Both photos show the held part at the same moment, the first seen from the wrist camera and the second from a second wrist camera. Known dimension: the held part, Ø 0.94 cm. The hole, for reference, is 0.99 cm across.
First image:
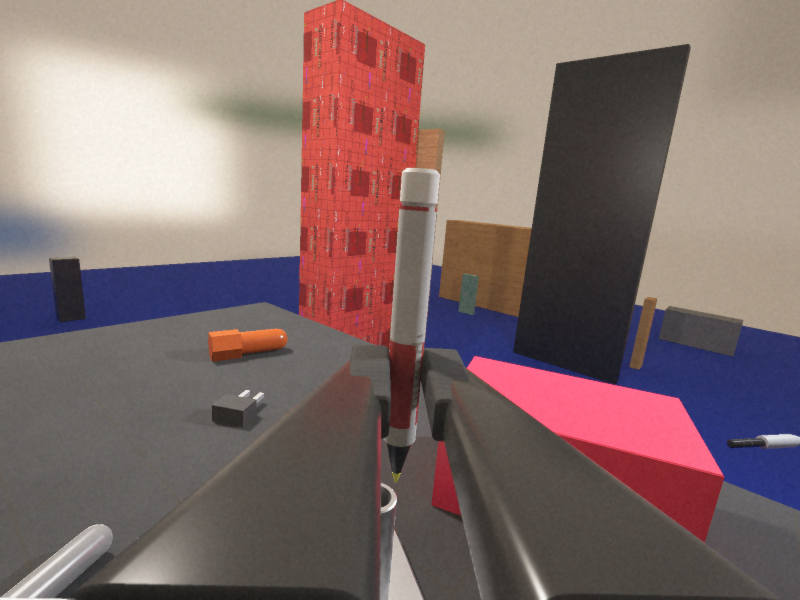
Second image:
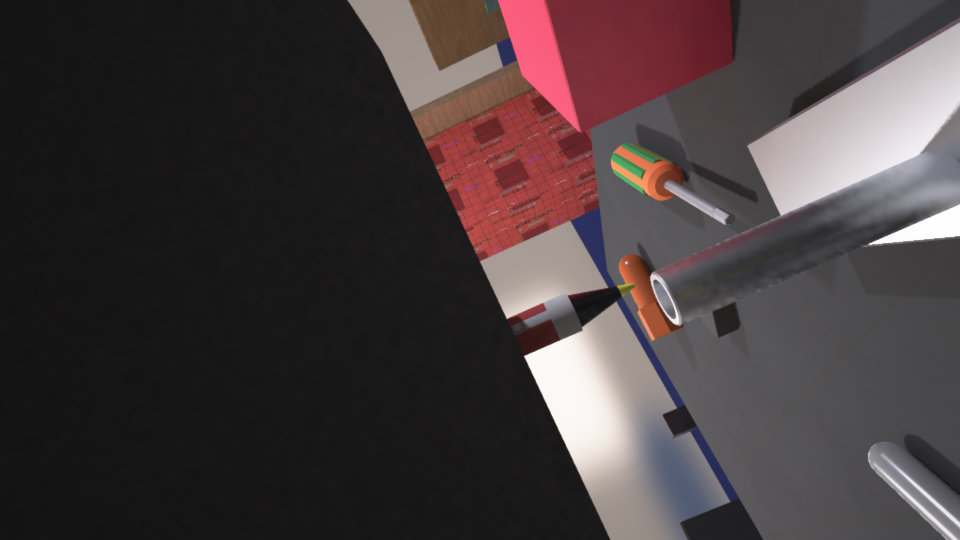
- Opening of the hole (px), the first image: (374, 496)
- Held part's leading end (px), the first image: (395, 481)
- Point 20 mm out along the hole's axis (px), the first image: (379, 436)
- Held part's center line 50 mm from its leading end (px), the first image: (408, 320)
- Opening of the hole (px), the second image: (664, 299)
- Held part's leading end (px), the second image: (634, 285)
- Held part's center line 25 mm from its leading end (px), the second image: (532, 329)
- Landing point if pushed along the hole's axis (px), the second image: (654, 276)
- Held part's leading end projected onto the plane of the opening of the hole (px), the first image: (394, 495)
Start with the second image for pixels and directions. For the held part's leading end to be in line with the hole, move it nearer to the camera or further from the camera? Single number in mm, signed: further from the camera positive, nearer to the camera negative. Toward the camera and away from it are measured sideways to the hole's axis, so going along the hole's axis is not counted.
1.9
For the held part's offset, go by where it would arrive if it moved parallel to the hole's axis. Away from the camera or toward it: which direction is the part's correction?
Away from the camera.
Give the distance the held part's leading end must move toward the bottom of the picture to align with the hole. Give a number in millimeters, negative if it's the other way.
5.5
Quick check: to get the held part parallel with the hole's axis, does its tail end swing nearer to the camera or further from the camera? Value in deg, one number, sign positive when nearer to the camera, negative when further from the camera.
0
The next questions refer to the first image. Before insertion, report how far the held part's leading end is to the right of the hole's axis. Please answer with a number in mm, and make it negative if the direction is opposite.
5.8
